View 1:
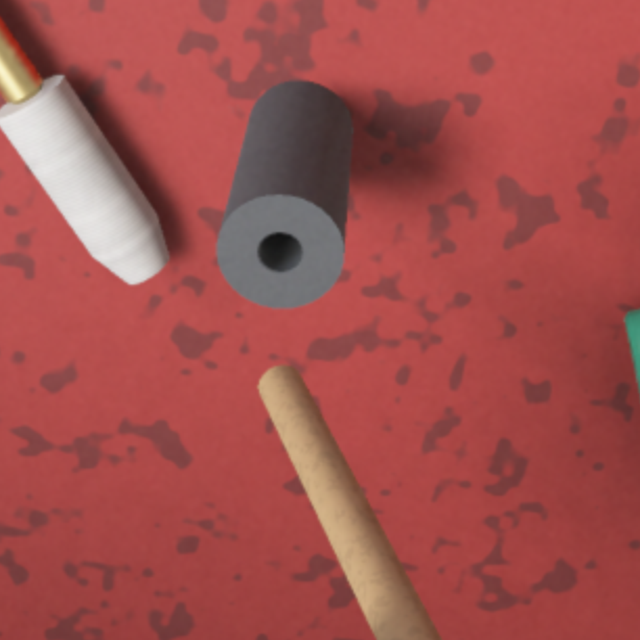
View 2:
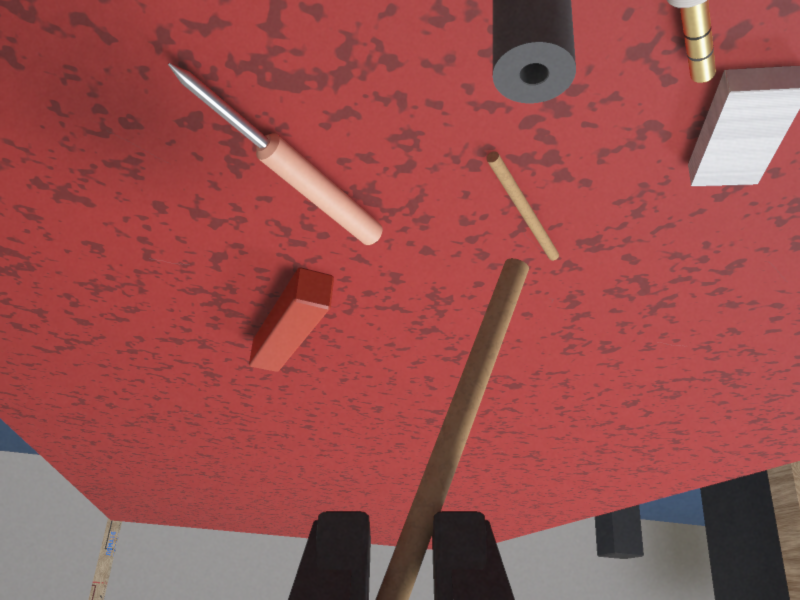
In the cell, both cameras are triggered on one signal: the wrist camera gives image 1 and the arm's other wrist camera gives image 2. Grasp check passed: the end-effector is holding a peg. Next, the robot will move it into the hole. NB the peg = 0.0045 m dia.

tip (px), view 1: [280, 384]
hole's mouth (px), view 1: [280, 252]
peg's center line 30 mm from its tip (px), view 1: [370, 562]
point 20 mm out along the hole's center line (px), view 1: [268, 328]
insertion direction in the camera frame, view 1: [-0.06, -0.44, 0.90]
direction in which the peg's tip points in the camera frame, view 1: [-0.37, -0.42, 0.83]
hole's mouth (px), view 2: [533, 74]
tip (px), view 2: [516, 265]
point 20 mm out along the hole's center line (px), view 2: [536, 153]
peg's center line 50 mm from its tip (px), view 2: [416, 533]
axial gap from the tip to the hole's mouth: 41.3 mm
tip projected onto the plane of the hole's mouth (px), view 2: [513, 92]
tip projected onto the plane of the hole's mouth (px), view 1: [303, 214]

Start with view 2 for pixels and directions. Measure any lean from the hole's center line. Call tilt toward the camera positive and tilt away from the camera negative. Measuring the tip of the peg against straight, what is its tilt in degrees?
-4.1°

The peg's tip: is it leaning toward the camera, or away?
away

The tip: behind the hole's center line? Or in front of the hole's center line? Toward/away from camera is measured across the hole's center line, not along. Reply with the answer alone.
behind

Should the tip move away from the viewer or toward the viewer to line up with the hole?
toward

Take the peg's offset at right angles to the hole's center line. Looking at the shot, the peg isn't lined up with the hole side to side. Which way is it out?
Left

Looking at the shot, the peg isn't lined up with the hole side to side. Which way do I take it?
Right

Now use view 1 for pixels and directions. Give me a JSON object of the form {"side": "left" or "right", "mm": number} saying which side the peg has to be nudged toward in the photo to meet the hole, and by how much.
{"side": "left", "mm": 2.2}

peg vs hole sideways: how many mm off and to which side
2.2 mm, right
